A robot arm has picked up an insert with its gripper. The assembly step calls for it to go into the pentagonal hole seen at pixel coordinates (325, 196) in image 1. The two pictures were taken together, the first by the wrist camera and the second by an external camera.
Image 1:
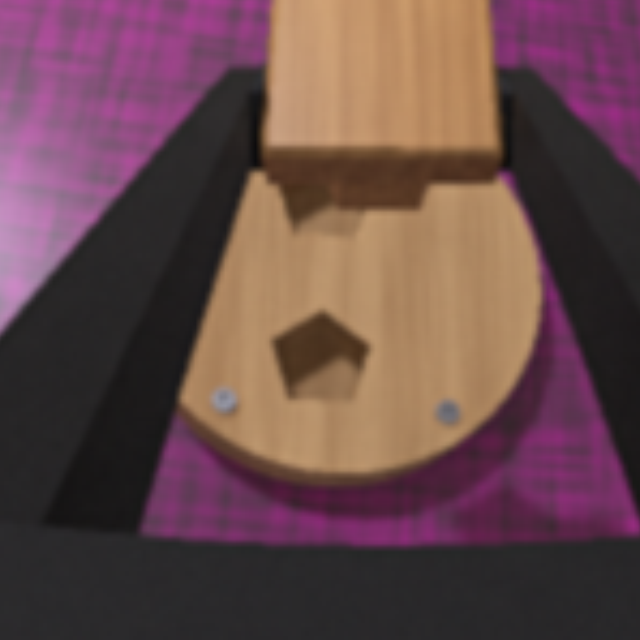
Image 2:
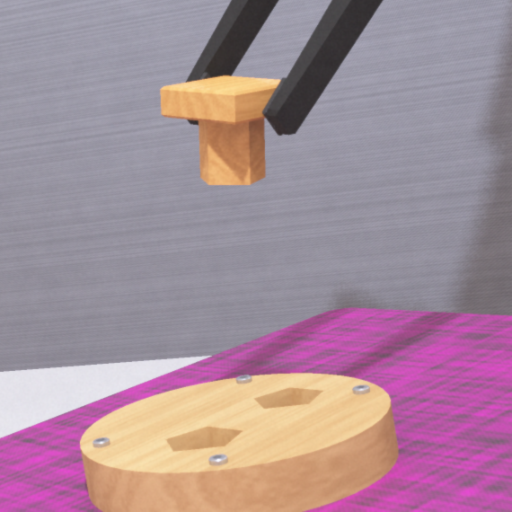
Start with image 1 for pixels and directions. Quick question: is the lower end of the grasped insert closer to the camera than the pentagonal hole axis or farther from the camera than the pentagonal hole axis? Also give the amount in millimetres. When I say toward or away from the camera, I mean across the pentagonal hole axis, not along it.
36 mm closer

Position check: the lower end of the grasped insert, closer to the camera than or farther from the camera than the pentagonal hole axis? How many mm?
36 mm closer

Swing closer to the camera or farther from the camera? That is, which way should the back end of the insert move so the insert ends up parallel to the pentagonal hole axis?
Farther

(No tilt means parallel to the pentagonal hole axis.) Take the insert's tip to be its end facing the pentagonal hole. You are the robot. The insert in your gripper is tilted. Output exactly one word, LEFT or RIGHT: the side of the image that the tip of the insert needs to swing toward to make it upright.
LEFT

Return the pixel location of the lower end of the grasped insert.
(378, 161)

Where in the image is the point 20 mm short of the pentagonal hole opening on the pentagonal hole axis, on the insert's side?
(334, 161)

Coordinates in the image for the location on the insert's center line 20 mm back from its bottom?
(380, 104)

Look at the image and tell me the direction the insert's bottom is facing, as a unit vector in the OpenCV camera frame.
[0.02, 0.54, 0.84]

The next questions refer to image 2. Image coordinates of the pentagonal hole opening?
(202, 437)

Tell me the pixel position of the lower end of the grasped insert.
(231, 179)

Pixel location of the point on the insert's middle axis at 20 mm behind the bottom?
(230, 125)

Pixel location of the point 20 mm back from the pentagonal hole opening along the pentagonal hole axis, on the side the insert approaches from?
(193, 382)

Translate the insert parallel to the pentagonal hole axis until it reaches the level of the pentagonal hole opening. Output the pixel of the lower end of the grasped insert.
(269, 405)

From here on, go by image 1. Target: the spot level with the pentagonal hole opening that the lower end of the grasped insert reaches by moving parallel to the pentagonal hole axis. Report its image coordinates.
(323, 321)
